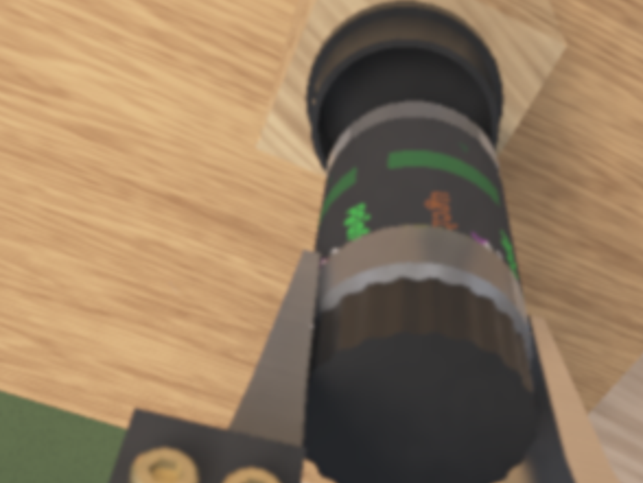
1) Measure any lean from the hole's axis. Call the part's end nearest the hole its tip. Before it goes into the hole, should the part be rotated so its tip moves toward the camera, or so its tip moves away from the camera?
It should be rotated so its tip moves toward the camera.
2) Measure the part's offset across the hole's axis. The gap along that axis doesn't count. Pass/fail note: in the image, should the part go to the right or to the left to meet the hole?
To the left
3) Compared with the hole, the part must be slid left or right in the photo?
Left
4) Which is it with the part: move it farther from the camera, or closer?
Move it closer to the camera, 5.7 mm.
